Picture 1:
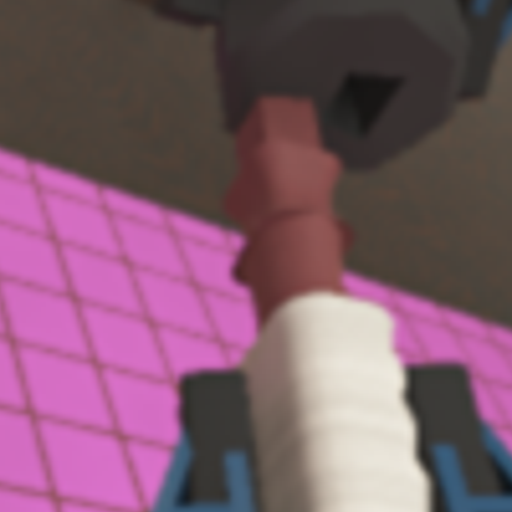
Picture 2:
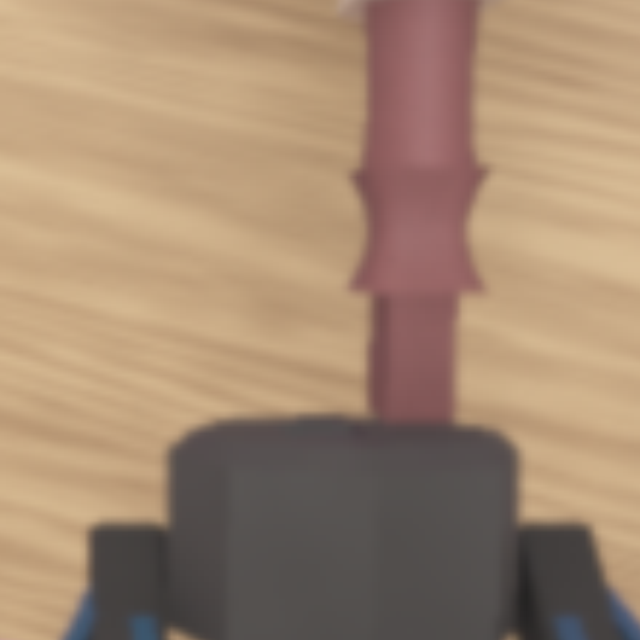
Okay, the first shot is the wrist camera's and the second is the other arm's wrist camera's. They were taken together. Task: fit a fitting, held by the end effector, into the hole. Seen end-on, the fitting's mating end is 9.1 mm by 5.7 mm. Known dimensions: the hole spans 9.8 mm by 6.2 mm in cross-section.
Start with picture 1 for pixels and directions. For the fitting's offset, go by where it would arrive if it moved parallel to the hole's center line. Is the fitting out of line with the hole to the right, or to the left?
left
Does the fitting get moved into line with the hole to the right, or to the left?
right
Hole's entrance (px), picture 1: (359, 103)
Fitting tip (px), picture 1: (269, 122)
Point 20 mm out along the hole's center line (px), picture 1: (389, 235)
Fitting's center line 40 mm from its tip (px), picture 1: (317, 414)
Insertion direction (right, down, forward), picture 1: [-0.02, -0.77, 0.64]
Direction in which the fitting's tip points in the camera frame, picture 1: [-0.02, -0.77, 0.64]
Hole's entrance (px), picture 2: (320, 428)
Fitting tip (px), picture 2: (411, 416)
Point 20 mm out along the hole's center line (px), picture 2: (325, 172)
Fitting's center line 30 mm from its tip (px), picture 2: (420, 45)
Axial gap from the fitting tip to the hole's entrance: 0 mm
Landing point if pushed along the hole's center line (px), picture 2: (410, 421)
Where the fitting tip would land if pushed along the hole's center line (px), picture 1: (269, 120)
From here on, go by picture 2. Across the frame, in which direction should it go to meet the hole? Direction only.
left
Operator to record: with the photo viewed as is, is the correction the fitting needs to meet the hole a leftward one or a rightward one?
Leftward
